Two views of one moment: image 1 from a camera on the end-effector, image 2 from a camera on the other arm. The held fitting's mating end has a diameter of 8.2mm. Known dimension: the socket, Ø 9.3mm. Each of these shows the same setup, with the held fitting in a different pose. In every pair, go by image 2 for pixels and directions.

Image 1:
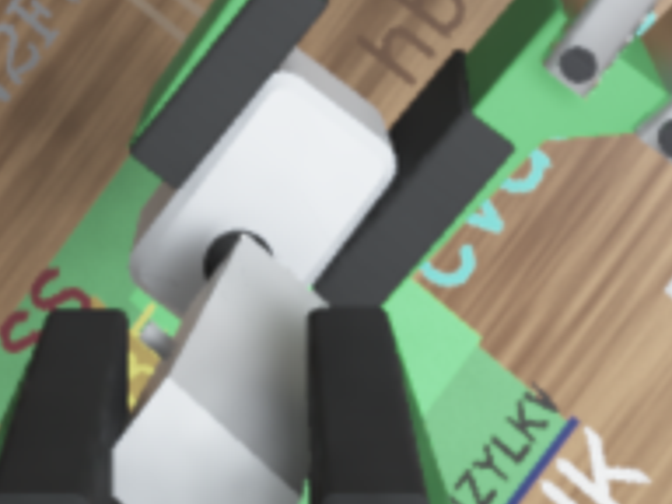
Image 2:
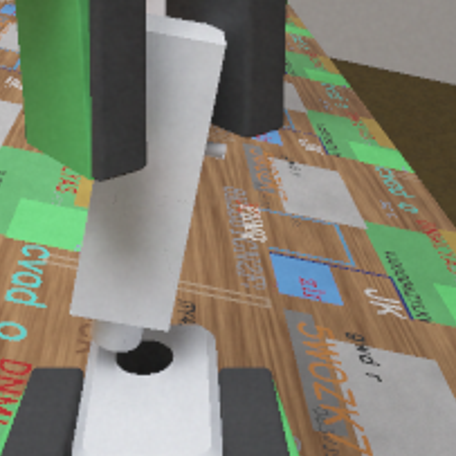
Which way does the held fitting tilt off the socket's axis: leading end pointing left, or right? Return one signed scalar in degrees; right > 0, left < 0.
-11
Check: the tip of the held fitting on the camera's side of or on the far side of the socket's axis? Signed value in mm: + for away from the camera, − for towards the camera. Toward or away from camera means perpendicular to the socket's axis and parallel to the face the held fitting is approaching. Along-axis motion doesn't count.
-0.7
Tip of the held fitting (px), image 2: (115, 336)
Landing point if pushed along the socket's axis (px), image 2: (115, 360)

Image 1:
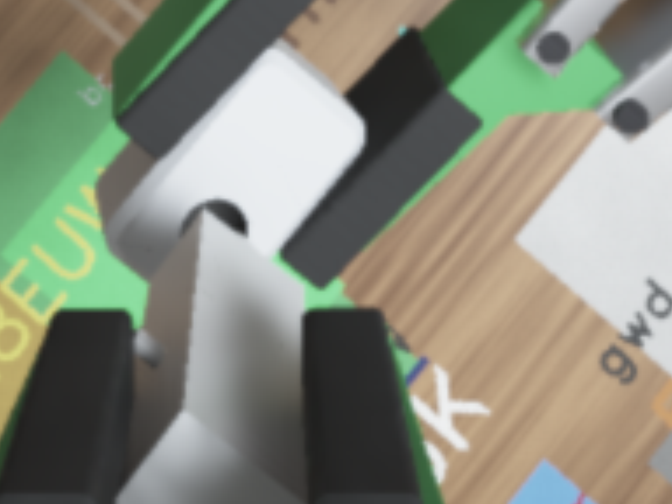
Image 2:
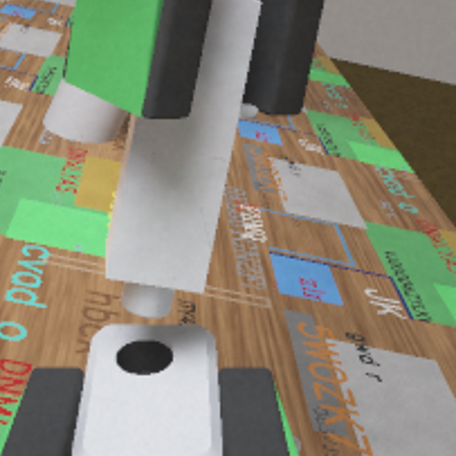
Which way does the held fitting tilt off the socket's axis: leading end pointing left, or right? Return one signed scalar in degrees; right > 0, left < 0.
-11
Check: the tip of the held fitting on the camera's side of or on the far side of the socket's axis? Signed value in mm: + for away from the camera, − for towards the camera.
-0.3
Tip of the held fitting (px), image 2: (145, 305)
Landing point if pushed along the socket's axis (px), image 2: (145, 358)

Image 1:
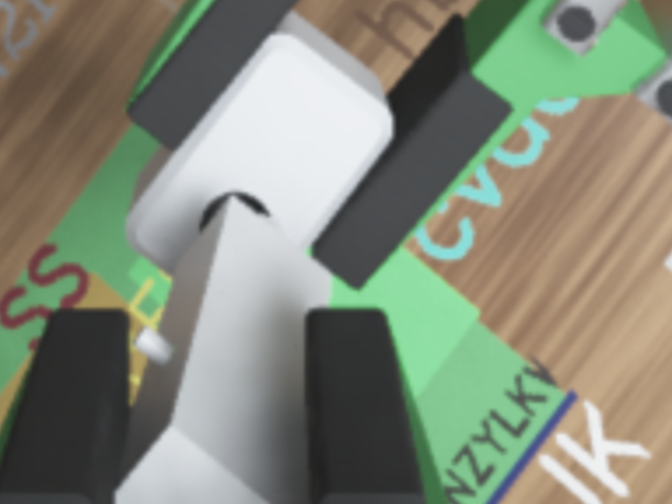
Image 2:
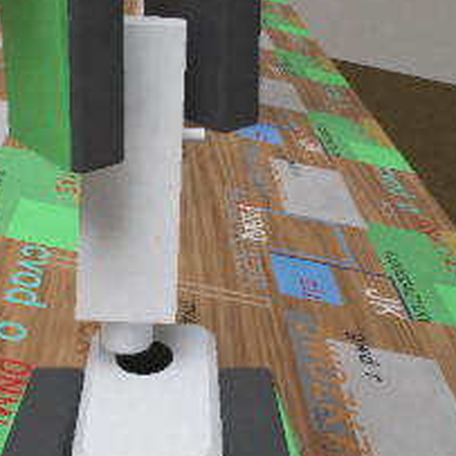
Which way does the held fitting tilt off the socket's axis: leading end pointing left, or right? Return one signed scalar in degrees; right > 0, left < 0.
-2
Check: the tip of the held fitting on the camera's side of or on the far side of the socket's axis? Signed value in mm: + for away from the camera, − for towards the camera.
-0.9
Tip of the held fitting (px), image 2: (126, 342)
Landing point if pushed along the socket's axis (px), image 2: (126, 361)

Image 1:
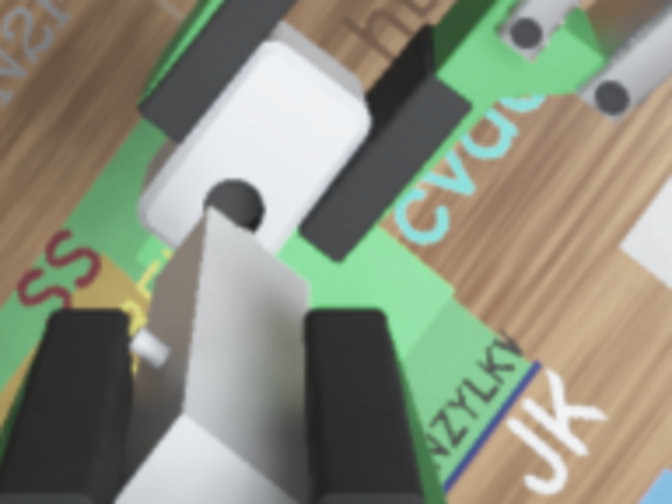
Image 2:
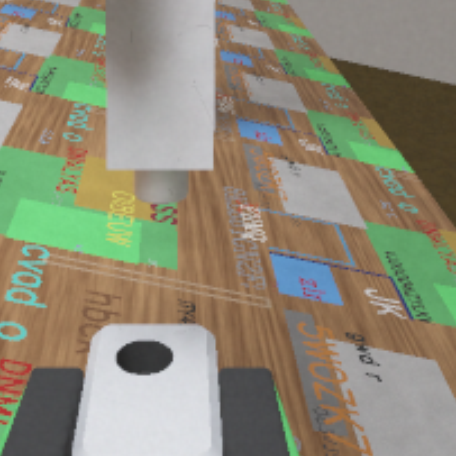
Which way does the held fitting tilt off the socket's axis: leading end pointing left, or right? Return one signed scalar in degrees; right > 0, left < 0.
0
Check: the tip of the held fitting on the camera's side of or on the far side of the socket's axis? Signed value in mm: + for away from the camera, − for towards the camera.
-4.7
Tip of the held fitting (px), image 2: (161, 193)
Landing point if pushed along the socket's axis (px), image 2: (161, 375)
